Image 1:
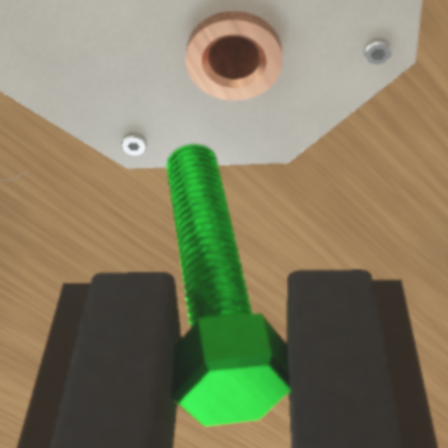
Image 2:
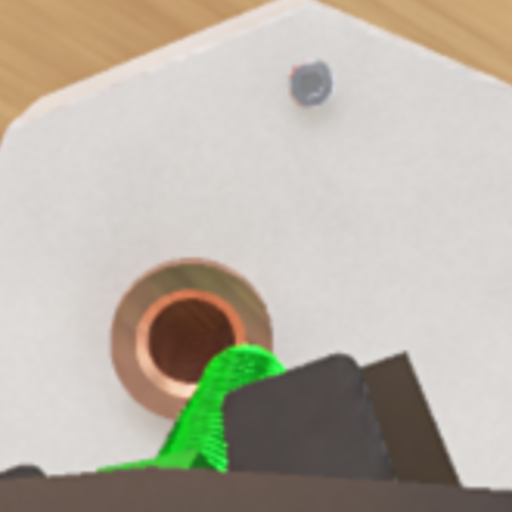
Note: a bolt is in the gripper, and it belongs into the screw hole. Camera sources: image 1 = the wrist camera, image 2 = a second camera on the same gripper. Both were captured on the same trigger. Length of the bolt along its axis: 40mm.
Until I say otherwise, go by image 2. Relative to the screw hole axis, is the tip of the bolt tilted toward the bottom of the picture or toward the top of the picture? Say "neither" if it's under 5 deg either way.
neither
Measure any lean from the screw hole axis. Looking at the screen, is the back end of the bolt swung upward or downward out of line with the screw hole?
downward
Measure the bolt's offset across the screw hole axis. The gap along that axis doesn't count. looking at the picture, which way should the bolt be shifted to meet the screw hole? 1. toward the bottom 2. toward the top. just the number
1
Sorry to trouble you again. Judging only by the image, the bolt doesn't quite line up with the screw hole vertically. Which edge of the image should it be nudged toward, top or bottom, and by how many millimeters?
Bottom, 2.4 mm
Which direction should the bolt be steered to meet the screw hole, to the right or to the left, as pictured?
It should be steered to the left.
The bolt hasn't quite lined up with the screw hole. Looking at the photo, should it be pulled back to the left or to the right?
It should be pulled back to the left.
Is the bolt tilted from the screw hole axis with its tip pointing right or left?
right
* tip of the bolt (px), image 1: [191, 162]
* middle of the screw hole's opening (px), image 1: [234, 61]
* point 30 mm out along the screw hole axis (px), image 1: [230, 181]
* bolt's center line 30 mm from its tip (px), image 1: [222, 325]
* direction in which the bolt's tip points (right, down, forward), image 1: [-0.17, -0.65, 0.74]
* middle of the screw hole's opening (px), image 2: [191, 344]
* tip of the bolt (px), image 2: [248, 387]
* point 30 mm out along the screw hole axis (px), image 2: [184, 428]
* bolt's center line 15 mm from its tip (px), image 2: [218, 447]
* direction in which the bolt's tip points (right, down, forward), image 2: [0.21, -0.32, 0.92]
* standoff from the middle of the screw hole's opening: 25.4 mm
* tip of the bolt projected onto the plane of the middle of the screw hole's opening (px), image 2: [244, 321]
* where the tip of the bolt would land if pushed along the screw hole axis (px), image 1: [200, 64]
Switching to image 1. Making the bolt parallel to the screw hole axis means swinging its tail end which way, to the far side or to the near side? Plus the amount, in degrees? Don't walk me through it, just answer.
far side, 1 deg
